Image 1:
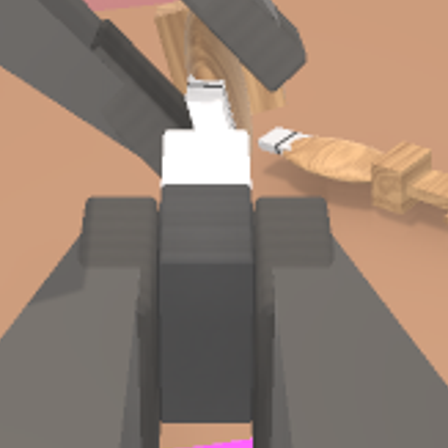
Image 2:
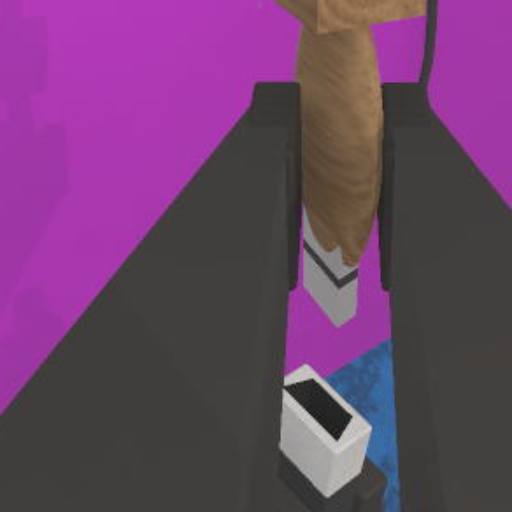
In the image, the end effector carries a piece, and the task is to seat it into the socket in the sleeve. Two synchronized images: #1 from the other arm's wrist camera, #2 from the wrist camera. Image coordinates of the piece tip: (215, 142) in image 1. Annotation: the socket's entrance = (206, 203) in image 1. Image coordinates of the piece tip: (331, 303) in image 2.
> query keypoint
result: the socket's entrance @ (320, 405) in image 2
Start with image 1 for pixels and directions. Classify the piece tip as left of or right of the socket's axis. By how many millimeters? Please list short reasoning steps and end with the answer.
Leading end at (215, 142), socket at (206, 203)
Gap along the axis ≈ 18.5 mm
Pushed straight in, it lands at (216, 227)
Its miss has a component of 10.3 px right
Scale that way ≈ 11.22 px/mm
Offset = 10.3 / 11.22 = 0.9 mm
Final answer: 0.9 mm right
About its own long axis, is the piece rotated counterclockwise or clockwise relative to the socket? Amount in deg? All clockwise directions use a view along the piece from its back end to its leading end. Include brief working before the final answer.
Across its leading end, its midline runs from (199, 146) to (231, 138)
Matched to the socket, that would run from (199, 142) to (231, 142)
So it's rolled about 16° clockwise
Final answer: 16° clockwise
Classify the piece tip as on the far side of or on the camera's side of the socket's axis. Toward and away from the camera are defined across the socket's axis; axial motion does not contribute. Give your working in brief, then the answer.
Image 1: leading end at (215, 142), socket at (206, 203)
Image 2: leading end at (331, 303), socket at (320, 405)
Let g be the gap along the axis, d the offset away from image 1's camera, and s the offset to the right in image 1
s ≈ 0.9 mm
In image 1 it looks 6.1 mm out along the axis: 0.44 g - 0.9 d + 0.01 s = 6.1
In image 2 it looks 13.1 mm out along the axis: 0.61 g + 0.5 d + 0.62 s = 13.1
Solving: g = 18.6 mm, d = 2.3 mm
Final answer: far side
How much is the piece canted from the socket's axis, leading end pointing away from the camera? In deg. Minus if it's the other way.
-10
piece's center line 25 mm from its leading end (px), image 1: (219, 91)
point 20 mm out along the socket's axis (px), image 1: (206, 114)
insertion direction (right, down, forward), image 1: [0.00, 0.52, -0.85]
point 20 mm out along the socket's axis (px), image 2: (339, 310)
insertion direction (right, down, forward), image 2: [-0.13, 0.80, 0.59]
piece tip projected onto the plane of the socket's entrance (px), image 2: (314, 391)
